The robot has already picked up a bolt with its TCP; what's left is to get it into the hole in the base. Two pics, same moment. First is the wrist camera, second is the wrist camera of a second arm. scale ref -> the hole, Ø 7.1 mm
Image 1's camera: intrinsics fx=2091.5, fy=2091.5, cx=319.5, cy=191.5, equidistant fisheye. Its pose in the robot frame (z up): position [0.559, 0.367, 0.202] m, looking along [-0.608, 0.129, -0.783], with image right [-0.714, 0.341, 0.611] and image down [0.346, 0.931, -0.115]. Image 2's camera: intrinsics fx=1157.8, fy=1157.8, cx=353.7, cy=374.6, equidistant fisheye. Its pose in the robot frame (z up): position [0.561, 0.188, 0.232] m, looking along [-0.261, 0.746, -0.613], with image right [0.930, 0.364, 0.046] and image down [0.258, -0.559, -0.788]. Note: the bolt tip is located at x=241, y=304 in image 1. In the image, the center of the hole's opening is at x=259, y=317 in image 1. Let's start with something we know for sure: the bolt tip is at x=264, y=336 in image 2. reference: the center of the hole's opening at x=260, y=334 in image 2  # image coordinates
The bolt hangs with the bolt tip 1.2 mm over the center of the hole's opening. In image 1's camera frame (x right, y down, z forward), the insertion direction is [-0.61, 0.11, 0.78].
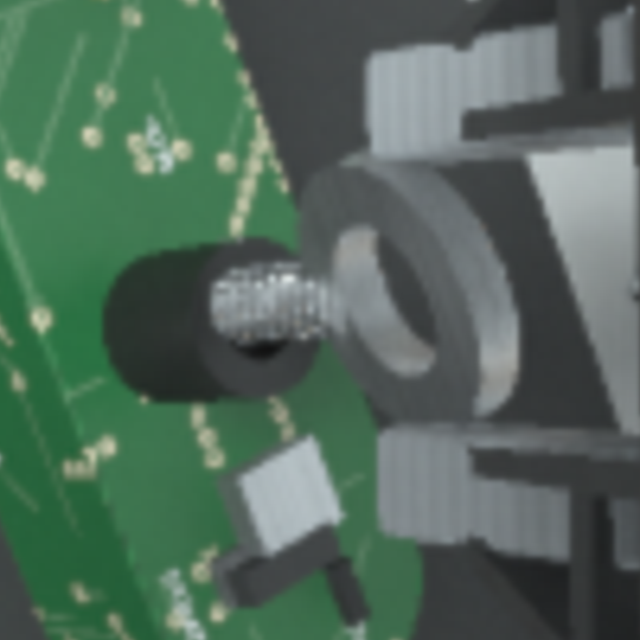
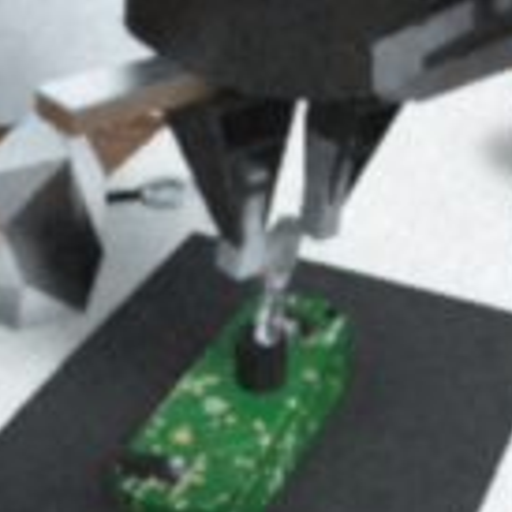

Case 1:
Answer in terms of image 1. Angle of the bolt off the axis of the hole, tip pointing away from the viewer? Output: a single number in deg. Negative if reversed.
8
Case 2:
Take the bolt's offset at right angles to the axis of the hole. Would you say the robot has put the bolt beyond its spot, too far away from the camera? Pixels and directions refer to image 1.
No
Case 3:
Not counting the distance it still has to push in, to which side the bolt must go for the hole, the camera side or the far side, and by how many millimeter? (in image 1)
To the far side, 2 mm.
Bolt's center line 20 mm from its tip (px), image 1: x=371, y=294
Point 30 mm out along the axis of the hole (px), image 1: x=512, y=287
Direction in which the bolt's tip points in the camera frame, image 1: [-0.49, 0.08, 0.87]
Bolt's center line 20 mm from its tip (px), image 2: x=275, y=272
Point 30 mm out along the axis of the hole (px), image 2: x=260, y=229
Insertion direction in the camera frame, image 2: [-0.05, 0.79, 0.61]
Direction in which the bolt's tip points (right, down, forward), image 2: [-0.17, 0.73, 0.66]
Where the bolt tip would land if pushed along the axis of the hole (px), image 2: x=264, y=340
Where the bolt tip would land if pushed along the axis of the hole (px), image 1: x=233, y=305
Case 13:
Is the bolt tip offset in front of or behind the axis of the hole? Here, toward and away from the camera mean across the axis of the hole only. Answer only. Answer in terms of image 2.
In front
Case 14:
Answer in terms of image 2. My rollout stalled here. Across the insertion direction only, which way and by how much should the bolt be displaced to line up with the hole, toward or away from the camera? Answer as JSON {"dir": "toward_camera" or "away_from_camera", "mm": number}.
{"dir": "away_from_camera", "mm": 2}
